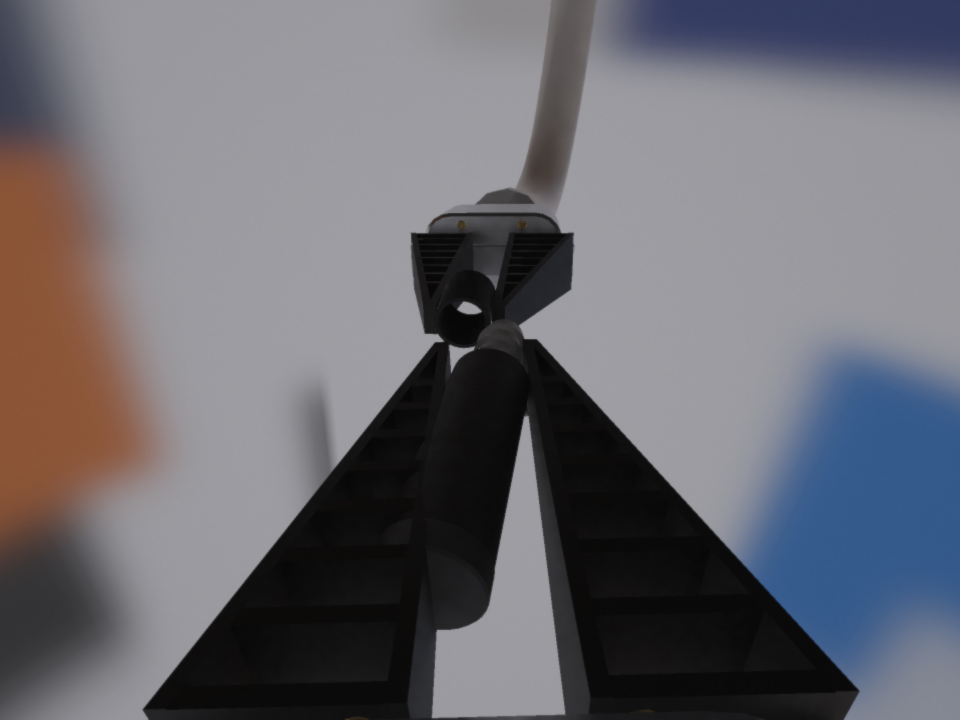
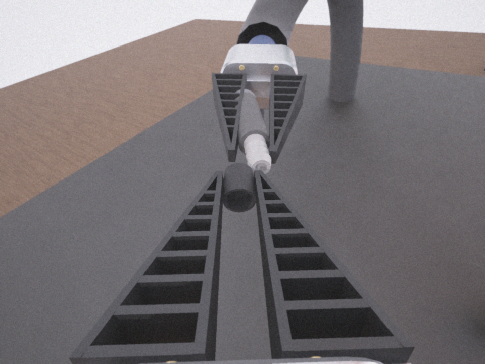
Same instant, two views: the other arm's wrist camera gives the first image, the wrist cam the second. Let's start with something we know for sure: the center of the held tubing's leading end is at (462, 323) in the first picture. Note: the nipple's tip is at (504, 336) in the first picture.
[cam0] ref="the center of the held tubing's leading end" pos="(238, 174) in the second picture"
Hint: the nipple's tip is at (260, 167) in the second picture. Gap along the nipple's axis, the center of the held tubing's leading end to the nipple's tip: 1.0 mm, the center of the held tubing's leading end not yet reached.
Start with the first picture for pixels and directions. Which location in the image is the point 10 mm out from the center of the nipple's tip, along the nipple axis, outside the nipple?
(508, 323)

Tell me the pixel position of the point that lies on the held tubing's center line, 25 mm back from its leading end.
(470, 294)

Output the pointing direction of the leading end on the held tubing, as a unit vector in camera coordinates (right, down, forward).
[-0.10, 0.51, -0.85]

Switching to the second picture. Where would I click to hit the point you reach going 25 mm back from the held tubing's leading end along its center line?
(239, 200)

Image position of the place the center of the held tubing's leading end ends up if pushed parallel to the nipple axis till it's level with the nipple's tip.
(238, 173)

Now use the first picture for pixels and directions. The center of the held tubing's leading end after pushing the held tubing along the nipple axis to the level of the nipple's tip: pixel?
(461, 324)

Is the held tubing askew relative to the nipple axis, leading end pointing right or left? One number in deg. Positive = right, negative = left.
+5

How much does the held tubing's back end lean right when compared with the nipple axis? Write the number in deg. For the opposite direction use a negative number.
-5
